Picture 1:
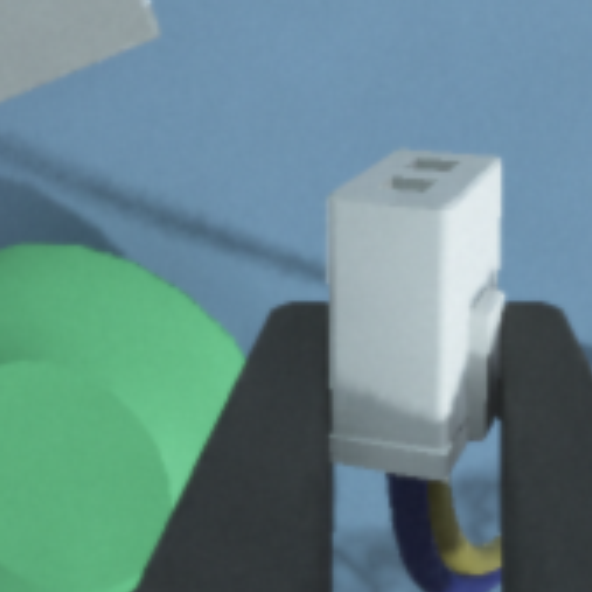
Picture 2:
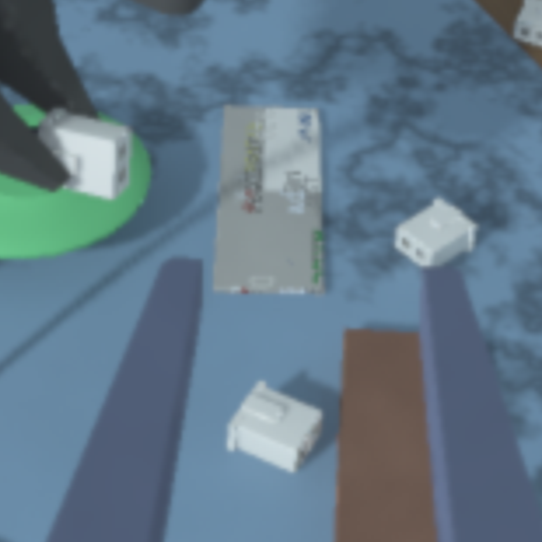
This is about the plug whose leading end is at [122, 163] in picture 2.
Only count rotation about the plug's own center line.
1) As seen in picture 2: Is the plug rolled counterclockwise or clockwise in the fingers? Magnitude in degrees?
17.0 degrees clockwise
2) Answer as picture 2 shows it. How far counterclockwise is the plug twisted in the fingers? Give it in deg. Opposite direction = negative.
-17.0
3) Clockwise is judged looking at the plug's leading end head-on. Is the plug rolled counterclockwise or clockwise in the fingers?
Clockwise
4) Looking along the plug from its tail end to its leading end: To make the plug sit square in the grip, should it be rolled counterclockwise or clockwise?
Clockwise
